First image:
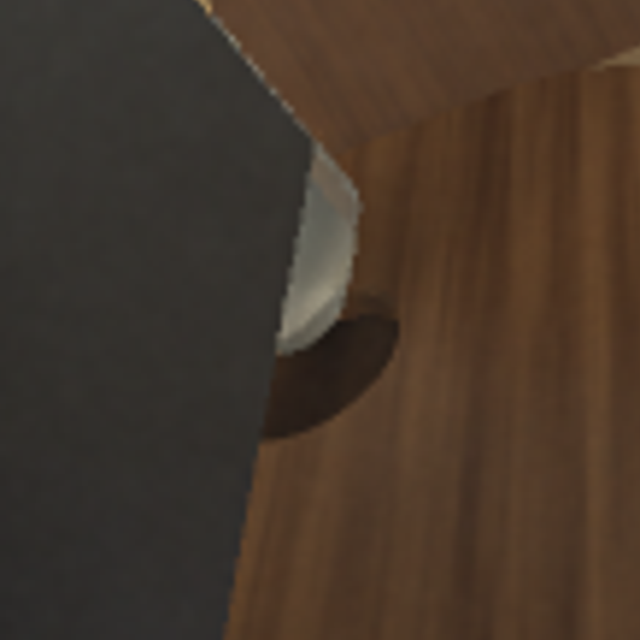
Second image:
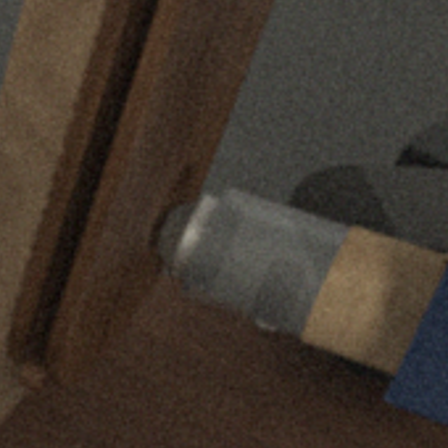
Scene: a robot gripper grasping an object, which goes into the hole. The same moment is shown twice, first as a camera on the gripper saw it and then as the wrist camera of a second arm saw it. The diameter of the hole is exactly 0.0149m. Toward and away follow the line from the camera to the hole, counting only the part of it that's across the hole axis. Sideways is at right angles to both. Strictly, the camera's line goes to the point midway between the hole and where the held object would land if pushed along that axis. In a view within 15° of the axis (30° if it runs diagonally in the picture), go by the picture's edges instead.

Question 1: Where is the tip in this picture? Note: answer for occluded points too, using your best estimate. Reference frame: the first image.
(302, 315)

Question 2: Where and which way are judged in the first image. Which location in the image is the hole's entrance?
(303, 360)

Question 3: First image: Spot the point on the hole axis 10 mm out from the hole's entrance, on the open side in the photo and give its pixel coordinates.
(227, 264)

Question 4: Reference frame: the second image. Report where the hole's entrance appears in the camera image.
(171, 206)

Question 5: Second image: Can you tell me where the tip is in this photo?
(166, 228)

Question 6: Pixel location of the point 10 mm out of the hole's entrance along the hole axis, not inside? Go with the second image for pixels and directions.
(232, 231)

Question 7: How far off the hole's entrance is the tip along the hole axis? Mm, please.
0.4 mm

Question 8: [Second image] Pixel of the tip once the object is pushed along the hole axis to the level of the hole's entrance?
(164, 227)

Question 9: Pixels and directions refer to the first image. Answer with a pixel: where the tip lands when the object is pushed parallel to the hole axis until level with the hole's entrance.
(304, 318)

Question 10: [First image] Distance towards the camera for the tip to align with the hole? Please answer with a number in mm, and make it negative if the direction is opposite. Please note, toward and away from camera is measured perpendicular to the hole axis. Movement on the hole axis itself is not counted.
+4.4

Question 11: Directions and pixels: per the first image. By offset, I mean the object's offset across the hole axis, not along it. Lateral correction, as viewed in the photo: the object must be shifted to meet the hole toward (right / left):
Left

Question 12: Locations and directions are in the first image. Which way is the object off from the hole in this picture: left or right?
right

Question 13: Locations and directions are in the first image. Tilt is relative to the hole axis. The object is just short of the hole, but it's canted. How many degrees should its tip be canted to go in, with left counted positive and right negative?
+4°

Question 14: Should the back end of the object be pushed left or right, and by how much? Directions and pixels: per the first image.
Right, 4°

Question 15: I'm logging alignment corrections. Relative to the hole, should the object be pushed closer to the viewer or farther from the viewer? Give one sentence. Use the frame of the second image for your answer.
It should be pushed closer to the viewer.
